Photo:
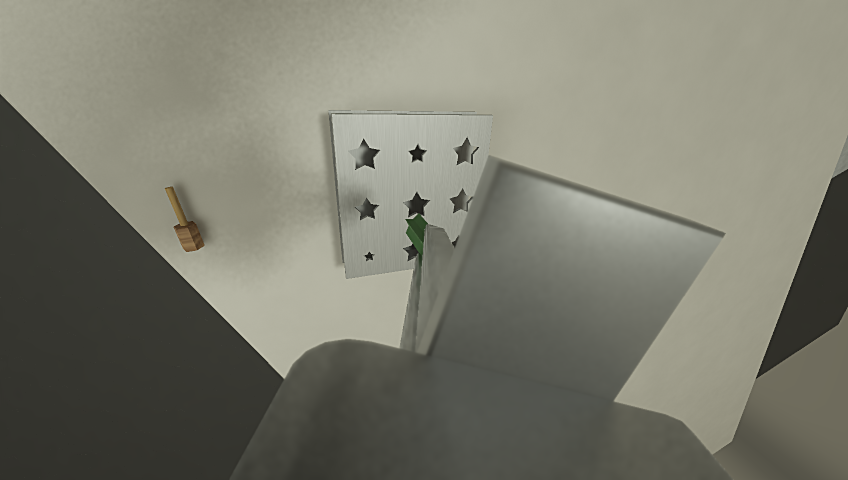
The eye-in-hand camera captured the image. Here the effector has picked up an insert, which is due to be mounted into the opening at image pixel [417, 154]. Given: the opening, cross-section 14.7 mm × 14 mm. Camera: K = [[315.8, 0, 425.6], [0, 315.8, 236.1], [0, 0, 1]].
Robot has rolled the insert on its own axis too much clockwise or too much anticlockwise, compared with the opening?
clockwise
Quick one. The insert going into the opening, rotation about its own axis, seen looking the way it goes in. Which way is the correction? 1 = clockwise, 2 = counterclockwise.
2
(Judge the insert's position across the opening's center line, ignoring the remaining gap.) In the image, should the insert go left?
No
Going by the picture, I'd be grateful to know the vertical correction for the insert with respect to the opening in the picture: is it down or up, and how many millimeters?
Up, 23.1 mm
